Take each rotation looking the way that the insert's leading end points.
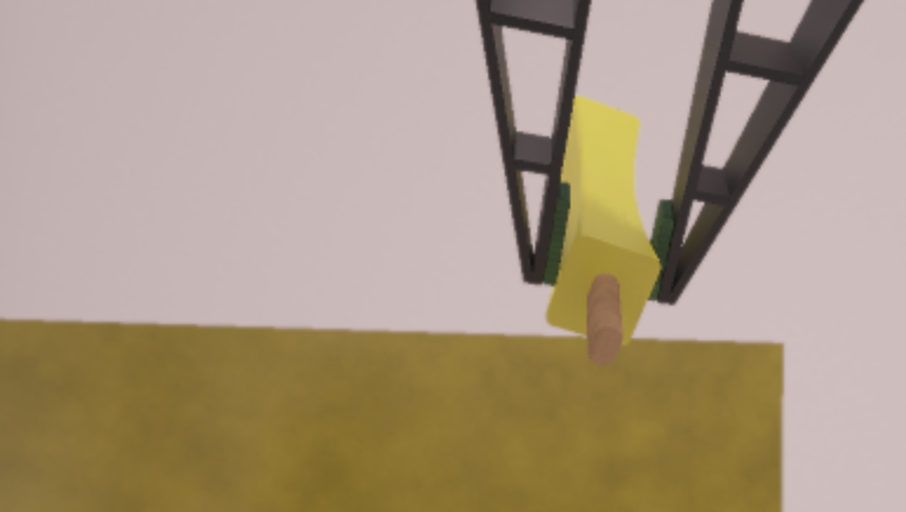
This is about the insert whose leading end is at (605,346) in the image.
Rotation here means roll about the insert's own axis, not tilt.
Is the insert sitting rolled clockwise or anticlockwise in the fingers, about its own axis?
anticlockwise

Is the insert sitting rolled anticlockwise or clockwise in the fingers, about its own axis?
anticlockwise

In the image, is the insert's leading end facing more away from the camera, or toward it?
toward
